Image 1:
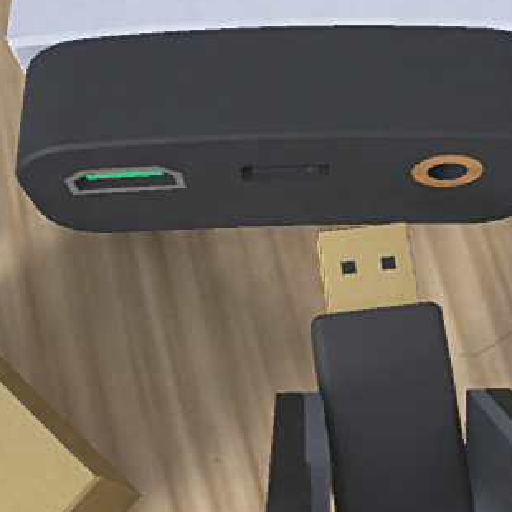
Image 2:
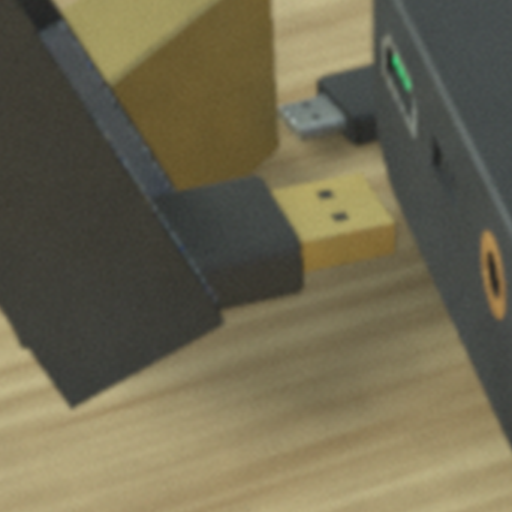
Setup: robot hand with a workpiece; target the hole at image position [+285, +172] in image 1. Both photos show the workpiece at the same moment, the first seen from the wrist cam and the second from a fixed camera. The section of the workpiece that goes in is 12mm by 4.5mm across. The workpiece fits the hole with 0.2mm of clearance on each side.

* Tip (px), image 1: (360, 231)
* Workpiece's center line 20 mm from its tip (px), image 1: (383, 374)
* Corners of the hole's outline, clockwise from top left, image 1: (240, 166), (329, 164), (328, 179), (242, 181)
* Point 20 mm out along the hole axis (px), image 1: (288, 306)
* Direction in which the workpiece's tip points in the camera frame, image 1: [-0.13, -0.98, 0.17]
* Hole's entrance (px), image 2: (444, 173)
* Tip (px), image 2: (379, 212)
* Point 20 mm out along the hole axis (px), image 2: (281, 197)
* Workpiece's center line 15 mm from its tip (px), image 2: (257, 238)
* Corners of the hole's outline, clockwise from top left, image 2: (431, 130), (456, 182), (457, 217), (432, 165)
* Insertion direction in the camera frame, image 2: [0.97, -0.15, 0.17]
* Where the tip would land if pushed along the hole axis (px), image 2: (464, 199)
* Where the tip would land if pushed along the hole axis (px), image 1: (357, 164)

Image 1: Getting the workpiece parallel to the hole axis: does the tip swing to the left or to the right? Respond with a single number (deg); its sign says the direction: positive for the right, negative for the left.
6.1

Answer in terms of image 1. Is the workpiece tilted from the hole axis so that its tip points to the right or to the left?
Left

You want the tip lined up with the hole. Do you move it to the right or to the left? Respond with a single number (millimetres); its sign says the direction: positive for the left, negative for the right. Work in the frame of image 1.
10.1

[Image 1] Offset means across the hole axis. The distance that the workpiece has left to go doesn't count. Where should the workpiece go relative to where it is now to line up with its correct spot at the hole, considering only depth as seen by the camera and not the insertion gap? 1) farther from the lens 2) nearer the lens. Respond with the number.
1

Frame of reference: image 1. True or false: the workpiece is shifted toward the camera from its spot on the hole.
True

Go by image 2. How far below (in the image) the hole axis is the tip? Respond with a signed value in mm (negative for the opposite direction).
3.4
